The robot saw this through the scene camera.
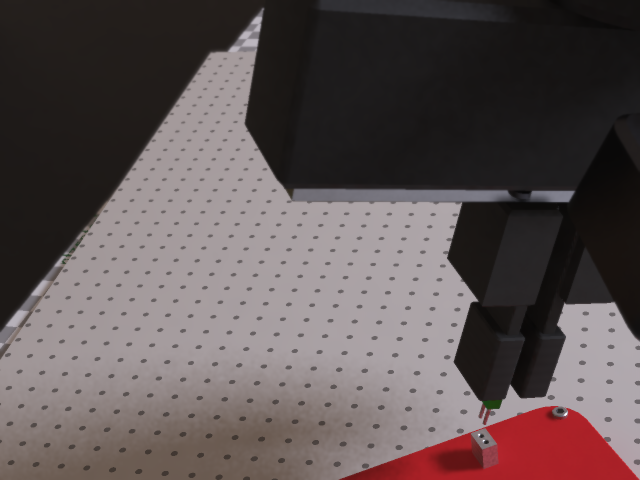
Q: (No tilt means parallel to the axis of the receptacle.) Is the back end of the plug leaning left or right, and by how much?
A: Right, 17.5°

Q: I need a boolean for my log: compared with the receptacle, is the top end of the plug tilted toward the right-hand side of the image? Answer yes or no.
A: yes
